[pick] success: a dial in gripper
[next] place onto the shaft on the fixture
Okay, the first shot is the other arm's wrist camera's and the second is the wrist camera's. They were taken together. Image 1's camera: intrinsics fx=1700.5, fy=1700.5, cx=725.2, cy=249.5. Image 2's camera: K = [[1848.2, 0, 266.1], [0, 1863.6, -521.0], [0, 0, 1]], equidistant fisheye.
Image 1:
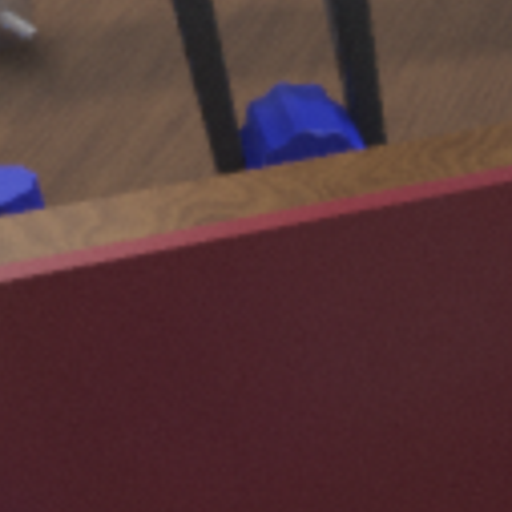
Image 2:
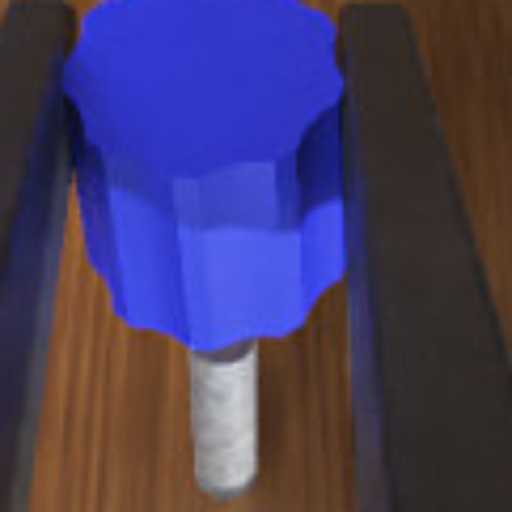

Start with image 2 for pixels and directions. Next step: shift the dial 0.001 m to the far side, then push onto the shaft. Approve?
Not yet. Tilt the dial's rear end 2° right, pivoting on its leading end. Then make that move, and guide it straight on.
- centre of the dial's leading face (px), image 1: (315, 181)
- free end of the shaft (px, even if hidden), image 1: (330, 228)
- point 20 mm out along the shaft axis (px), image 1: (312, 176)
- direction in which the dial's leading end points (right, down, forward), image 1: [0.38, 0.47, -0.80]
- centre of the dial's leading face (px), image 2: (218, 246)
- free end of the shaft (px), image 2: (221, 338)
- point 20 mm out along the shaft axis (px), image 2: (217, 191)
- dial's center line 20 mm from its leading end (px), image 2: (202, 75)
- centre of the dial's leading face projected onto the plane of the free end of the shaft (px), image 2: (221, 352)
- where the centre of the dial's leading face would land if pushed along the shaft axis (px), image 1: (328, 220)
